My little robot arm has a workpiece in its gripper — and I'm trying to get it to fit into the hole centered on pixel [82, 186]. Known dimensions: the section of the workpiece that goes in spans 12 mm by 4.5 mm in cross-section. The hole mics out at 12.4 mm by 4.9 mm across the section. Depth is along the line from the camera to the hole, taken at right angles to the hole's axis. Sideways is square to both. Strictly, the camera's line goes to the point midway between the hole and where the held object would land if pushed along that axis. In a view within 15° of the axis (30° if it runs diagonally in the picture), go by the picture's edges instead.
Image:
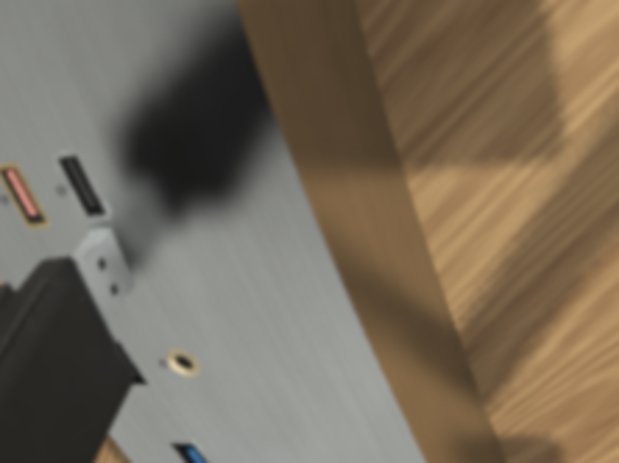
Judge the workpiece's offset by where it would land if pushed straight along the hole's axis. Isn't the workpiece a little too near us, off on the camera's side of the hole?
No
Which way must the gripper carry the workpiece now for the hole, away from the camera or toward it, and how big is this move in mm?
Toward the camera, 8.2 mm.
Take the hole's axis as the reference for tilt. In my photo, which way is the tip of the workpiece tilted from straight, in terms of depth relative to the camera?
Away from the camera
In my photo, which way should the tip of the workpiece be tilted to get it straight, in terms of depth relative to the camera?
Toward the camera
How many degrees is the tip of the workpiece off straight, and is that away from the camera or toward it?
5°, away from the camera
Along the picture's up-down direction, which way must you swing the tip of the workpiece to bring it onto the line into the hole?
Upward
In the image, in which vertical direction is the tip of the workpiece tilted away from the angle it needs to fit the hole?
Down
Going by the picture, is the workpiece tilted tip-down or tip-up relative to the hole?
tip-down
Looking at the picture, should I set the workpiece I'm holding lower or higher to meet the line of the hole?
higher
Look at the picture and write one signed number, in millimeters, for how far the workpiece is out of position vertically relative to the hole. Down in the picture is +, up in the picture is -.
+12.1 mm
